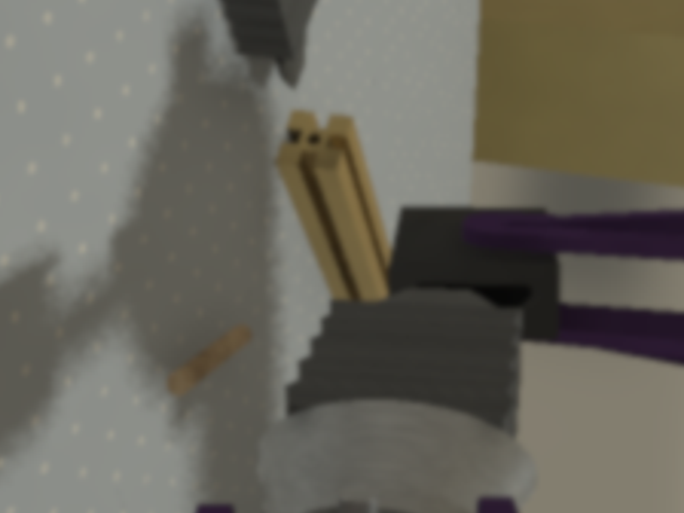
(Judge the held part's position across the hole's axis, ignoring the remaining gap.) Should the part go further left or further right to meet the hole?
right

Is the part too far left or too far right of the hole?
left

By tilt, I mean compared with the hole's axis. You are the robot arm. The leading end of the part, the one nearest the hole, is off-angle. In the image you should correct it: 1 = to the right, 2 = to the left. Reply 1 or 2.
2

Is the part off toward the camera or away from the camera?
toward the camera

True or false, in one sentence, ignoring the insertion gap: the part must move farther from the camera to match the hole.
True, it must move farther from the camera.
